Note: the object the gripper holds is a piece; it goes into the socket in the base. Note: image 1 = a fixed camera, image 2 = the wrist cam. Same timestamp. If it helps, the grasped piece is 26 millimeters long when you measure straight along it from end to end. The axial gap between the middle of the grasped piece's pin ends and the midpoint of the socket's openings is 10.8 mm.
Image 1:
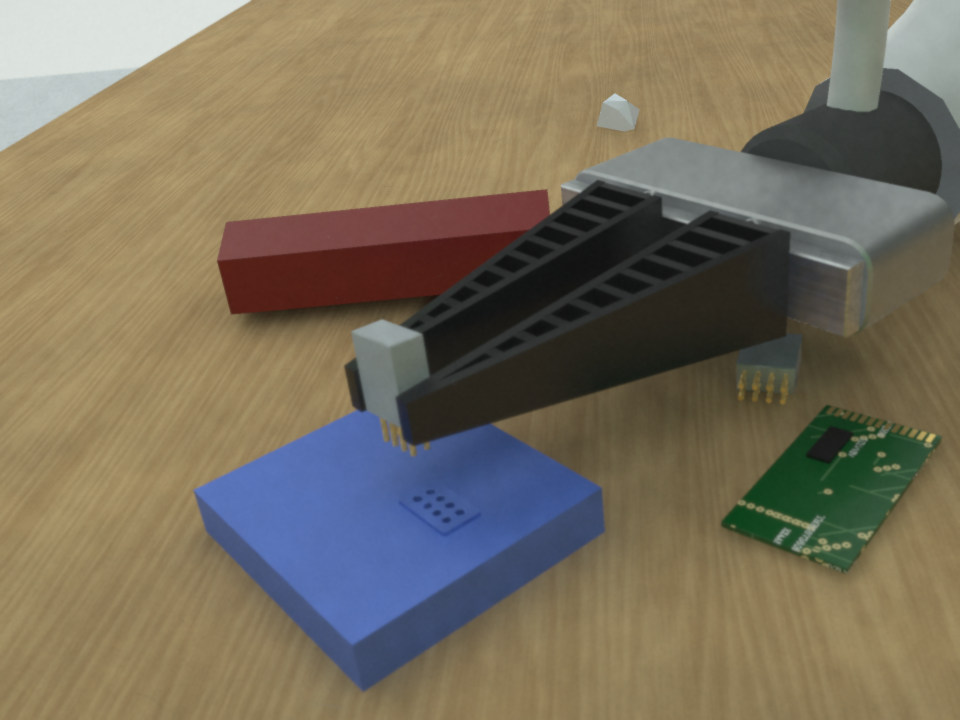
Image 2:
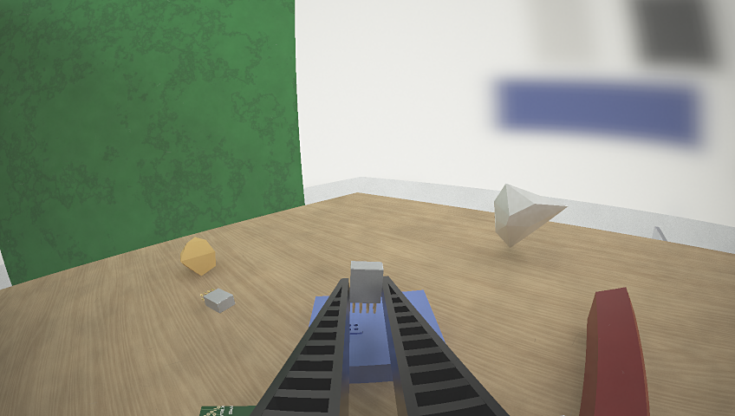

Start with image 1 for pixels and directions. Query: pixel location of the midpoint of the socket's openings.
[438, 505]
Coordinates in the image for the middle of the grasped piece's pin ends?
[407, 444]
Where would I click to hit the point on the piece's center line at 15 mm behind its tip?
[395, 381]
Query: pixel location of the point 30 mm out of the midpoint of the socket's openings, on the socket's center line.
[418, 385]
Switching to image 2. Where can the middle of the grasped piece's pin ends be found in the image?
[363, 310]
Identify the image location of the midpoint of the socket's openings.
[345, 327]
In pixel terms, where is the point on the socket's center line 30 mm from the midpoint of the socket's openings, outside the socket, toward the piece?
[341, 277]
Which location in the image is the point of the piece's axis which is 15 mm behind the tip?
[365, 285]
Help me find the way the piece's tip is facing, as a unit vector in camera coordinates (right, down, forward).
[-0.06, 0.96, 0.29]
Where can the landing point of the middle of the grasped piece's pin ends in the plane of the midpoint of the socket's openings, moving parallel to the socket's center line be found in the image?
[365, 327]
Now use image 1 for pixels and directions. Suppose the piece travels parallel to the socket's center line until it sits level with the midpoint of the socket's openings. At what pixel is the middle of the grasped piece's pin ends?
[414, 484]
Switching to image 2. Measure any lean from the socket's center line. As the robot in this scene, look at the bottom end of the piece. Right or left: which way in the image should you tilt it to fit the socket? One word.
right
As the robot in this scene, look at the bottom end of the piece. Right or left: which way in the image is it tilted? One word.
left
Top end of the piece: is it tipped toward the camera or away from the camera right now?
toward
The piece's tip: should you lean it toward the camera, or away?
toward
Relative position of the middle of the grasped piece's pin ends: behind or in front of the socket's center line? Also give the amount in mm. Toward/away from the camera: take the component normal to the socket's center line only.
In front, 1.1 mm
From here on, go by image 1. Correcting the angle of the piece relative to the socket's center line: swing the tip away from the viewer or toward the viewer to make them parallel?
Away
